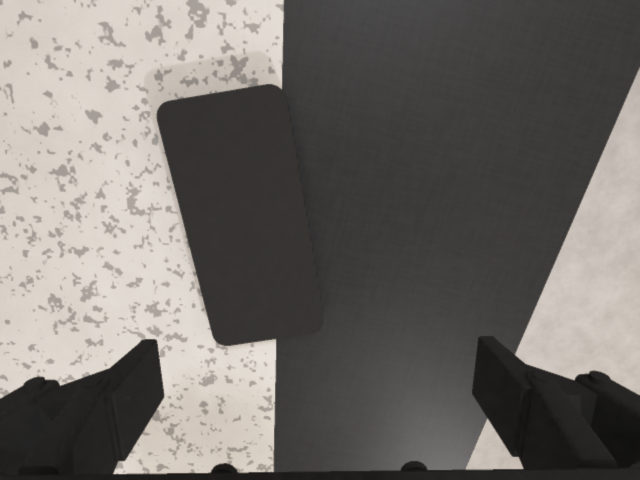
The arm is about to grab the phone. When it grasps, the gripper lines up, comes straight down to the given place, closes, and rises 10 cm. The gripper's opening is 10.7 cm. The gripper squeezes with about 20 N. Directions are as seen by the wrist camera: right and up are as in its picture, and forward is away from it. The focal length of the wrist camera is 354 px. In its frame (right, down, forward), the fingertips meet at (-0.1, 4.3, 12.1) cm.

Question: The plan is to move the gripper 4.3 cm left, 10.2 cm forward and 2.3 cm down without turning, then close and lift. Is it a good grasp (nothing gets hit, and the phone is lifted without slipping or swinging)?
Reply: No.
